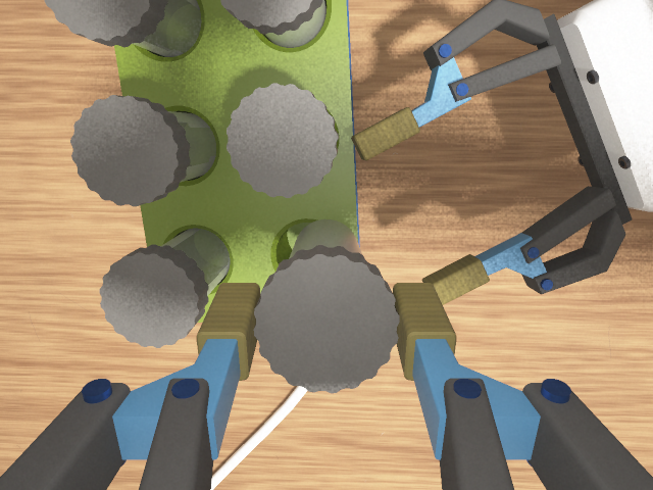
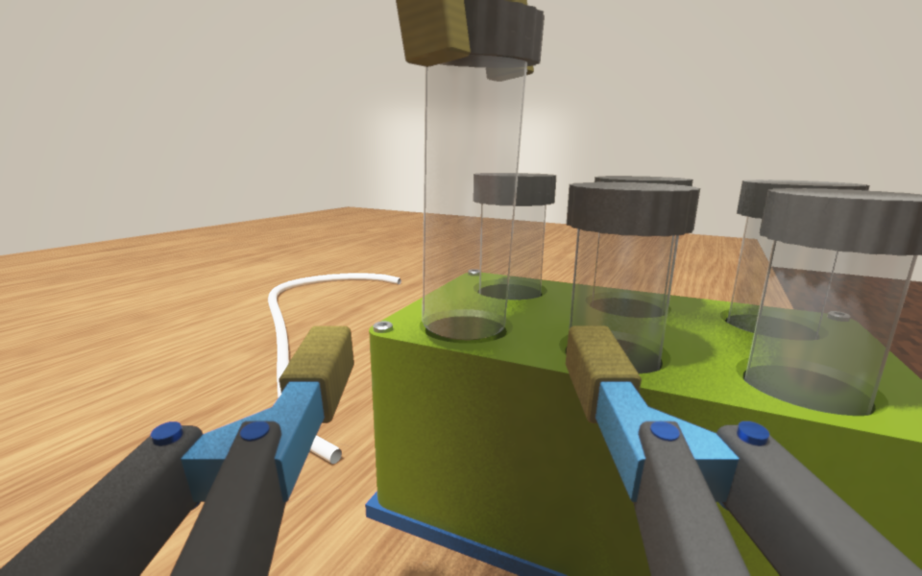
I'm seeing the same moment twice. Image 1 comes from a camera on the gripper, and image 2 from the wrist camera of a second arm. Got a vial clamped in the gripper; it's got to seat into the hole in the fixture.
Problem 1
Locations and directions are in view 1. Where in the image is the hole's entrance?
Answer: (308, 255)
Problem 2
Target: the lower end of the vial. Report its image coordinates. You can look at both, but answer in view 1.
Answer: (326, 251)
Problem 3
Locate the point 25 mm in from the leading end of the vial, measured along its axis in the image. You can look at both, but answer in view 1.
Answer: (326, 264)
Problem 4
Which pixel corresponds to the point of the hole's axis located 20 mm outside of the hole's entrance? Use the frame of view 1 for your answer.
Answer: (303, 269)
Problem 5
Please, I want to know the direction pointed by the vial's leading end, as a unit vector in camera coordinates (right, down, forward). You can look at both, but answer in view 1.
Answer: [0.00, -0.18, 0.98]
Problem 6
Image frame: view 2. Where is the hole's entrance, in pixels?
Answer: (466, 324)
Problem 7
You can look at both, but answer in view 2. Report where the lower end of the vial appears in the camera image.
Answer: (463, 322)
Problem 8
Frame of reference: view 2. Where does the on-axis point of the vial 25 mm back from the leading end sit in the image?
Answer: (467, 249)
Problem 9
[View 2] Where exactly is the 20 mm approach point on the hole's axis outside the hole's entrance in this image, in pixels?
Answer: (466, 269)
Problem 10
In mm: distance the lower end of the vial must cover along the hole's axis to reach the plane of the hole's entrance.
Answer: 4.0 mm
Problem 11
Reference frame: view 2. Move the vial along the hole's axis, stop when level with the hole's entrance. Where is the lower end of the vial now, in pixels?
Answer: (463, 334)
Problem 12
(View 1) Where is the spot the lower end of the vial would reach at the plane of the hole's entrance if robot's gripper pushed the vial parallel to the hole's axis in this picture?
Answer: (326, 248)
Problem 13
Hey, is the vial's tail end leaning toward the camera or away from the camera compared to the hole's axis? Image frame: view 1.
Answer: Toward
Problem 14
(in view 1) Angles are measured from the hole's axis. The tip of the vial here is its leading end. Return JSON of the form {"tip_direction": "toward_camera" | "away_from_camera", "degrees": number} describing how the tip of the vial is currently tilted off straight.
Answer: {"tip_direction": "away_from_camera", "degrees": 4}
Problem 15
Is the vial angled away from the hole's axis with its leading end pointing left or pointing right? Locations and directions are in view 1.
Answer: Left
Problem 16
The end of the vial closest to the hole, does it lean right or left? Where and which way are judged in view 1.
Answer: It leans left.
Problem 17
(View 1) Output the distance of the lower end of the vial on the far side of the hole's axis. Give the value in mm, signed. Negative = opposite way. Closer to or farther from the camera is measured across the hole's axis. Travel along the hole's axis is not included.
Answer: -5.3
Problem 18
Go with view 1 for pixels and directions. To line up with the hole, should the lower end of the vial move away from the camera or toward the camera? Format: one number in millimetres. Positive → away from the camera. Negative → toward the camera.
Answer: 5.3
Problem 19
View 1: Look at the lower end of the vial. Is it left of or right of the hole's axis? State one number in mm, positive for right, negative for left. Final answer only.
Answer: 7.1
